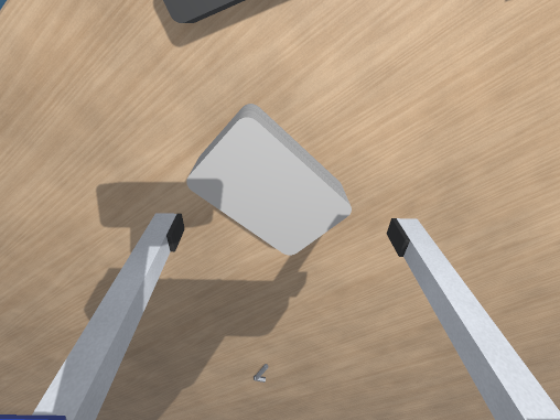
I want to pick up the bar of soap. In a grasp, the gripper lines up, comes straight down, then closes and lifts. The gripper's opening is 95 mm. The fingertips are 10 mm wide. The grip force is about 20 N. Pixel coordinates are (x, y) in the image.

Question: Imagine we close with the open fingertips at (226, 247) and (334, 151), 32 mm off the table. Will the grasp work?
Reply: No.
